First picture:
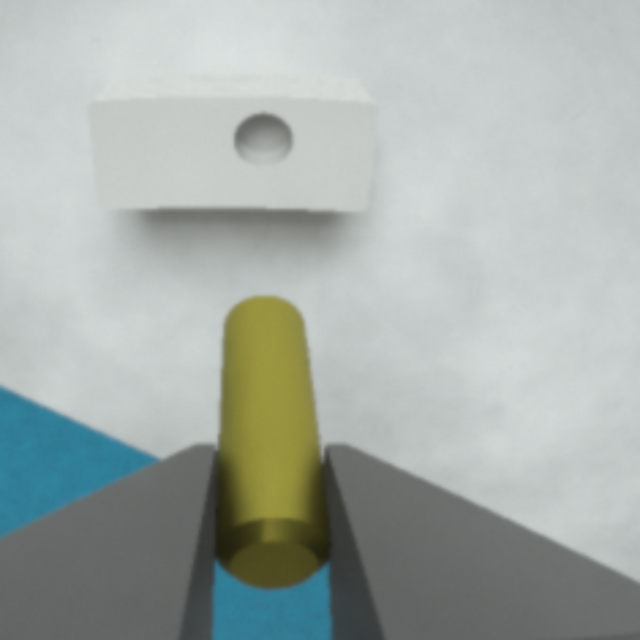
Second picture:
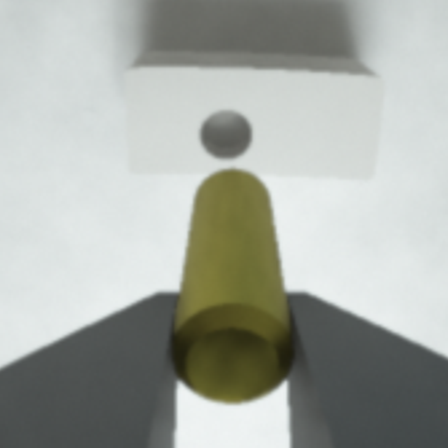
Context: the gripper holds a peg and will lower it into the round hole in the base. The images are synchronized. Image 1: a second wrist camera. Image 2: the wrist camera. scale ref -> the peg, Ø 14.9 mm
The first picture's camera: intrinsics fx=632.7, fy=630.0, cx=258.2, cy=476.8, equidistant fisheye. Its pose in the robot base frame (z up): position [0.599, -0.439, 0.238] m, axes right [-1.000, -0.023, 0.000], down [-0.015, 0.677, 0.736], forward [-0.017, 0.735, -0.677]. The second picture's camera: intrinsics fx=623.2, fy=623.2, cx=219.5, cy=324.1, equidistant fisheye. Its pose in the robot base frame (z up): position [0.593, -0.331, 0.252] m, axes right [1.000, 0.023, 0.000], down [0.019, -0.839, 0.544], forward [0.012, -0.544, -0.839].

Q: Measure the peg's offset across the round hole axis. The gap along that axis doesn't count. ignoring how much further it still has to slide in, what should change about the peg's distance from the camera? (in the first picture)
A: make it closer
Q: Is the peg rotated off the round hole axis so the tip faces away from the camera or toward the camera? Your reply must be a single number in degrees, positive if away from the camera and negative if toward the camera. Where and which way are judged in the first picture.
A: -1
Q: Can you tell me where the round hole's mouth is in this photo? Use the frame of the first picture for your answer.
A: (263, 140)
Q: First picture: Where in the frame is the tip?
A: (264, 323)
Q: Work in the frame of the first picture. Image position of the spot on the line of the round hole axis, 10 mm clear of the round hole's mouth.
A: (263, 150)
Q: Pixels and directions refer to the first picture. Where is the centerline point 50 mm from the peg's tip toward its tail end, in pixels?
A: (273, 547)
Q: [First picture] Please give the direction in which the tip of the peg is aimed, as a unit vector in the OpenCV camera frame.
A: [-0.02, -0.74, 0.67]
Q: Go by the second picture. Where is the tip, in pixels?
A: (232, 201)
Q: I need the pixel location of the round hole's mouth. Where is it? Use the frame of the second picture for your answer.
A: (226, 135)
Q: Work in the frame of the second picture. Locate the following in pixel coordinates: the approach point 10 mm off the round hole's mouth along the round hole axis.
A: (226, 143)
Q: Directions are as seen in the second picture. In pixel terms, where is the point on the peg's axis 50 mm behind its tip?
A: (232, 352)
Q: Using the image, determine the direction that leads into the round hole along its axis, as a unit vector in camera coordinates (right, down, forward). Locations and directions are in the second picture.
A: [0.00, -0.54, 0.84]
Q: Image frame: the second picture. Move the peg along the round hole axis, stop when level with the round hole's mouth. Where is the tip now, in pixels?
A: (227, 105)
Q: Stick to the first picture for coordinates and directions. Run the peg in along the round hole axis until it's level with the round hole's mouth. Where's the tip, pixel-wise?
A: (262, 171)
